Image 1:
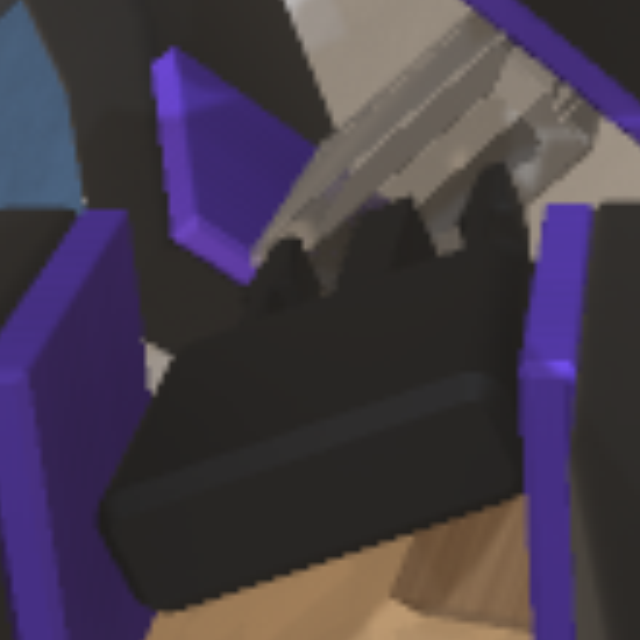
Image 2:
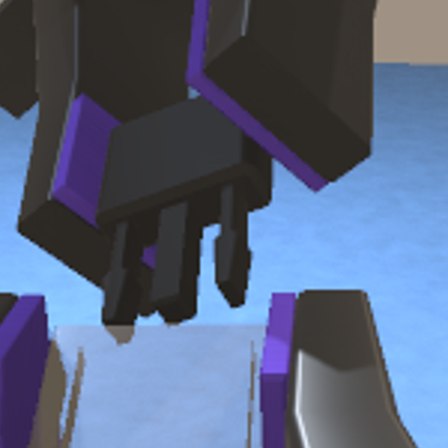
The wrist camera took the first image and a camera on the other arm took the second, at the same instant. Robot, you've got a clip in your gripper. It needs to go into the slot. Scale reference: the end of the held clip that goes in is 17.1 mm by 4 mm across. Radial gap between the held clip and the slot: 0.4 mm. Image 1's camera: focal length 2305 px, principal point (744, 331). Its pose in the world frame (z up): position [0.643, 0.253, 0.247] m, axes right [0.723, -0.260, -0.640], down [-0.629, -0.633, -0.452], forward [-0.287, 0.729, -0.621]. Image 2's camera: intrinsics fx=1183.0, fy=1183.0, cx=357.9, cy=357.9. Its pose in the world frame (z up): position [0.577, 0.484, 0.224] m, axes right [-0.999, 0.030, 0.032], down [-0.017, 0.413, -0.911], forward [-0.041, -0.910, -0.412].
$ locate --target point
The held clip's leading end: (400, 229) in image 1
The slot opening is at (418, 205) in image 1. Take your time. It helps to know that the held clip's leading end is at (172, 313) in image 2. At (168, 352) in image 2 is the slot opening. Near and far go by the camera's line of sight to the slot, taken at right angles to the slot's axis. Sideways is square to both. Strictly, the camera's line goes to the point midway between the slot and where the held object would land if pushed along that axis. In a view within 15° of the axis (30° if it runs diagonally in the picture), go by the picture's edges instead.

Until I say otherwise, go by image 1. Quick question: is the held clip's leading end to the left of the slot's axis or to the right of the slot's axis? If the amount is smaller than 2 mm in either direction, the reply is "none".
none

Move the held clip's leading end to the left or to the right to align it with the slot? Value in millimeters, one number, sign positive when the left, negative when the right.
0

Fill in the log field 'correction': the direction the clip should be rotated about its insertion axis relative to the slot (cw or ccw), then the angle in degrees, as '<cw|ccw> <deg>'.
ccw 21

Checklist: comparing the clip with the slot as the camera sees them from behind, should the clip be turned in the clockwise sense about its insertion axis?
No

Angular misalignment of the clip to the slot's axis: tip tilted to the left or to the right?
Left

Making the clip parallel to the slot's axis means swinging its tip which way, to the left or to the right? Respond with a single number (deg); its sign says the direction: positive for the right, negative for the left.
3

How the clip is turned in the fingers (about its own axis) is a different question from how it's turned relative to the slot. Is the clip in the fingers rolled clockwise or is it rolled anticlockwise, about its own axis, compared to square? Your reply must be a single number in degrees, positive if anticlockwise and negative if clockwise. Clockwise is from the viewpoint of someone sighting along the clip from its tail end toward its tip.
19

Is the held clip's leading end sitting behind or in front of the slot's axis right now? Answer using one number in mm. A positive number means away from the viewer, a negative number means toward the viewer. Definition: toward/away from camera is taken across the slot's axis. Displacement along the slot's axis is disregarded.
0

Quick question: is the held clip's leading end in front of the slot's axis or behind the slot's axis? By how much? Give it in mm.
0 mm
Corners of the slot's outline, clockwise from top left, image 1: (292, 264), (493, 88), (547, 145), (346, 317)
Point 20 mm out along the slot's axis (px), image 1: (360, 326)
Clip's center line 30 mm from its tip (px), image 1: (330, 450)
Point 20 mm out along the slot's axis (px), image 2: (184, 222)
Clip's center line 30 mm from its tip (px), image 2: (189, 146)
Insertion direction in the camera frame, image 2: [0.01, 0.75, -0.66]
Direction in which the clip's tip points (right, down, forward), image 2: [0.04, 0.72, -0.69]
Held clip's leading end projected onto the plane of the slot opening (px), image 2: (168, 349)
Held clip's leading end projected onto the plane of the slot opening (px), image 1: (413, 201)
